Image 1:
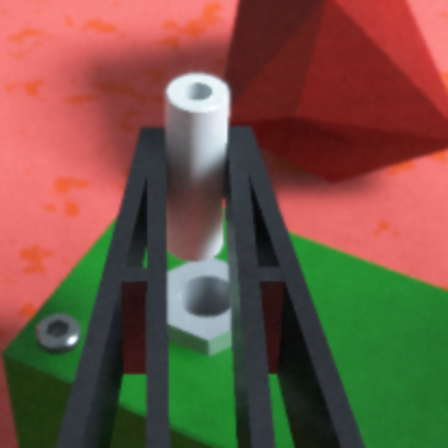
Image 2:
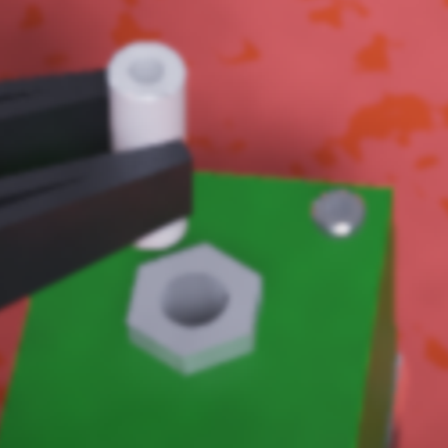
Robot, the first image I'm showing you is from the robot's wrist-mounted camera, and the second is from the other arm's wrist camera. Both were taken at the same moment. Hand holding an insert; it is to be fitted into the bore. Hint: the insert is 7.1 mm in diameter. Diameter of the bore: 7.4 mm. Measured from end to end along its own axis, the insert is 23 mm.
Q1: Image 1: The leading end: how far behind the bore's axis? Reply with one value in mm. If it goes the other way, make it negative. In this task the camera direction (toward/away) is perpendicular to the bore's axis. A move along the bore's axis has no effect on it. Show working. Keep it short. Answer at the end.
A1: Image 1: leading end at (193, 241), bore at (207, 296)
Image 2: leading end at (151, 220), bore at (194, 299)
Let g be the gap along the axis, d the offset away from image 1's camera, and s the offset to the right in image 1
s ≈ -1.5 mm
In image 1 it looks 6.7 mm out along the axis: 0.67 g + 0.74 d = 6.7
In image 2 it looks -3.2 mm across the axis (right is positive): 0.97 d + 0.26 s = -3.2
Solving: g = 13.2 mm, d = -2.9 mm
=> -2.9
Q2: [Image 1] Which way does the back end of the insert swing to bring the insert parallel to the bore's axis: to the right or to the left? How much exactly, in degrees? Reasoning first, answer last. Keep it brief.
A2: Leading end at (193, 241)
20 mm back along its center line: (196, 111)
If it were straight, that would be at (189, 118)
The difference has a component of 7.6 px to the right
At about 8.78 px/mm, that's 7.6 / 8.78 = 0.9 mm
Its back end leans asin(0.9 / 20) = 3° that way, so its leading end points to the left
=> left, 3°
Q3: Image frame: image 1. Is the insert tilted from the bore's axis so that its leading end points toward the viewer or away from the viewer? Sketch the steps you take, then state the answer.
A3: If it were straight, the insert would be seen about 45° from end-on
It's seen about 48° from end-on
Its back end leans 48 - 45 = 3° away from the viewer, so its leading end points toward the viewer
=> toward
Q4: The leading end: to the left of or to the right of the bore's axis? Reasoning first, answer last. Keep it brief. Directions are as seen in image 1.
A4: Leading end at (193, 241), bore at (207, 296)
Gap along the axis ≈ 13.2 mm
Pushed straight in, it lands at (196, 313)
Its miss has a component of 11.4 px to the left
Scale that way ≈ 7.67 px/mm
Offset = 11.4 / 7.67 = 1.5 mm
=> left
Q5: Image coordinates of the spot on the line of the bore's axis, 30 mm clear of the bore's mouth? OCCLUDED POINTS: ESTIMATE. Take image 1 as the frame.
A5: (202, 122)
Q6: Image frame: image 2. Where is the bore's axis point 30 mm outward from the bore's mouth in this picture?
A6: (169, 111)
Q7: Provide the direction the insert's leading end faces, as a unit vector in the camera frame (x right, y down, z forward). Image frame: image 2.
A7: [-0.04, 0.55, 0.83]
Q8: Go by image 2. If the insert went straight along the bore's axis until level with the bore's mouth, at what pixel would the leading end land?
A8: (163, 298)
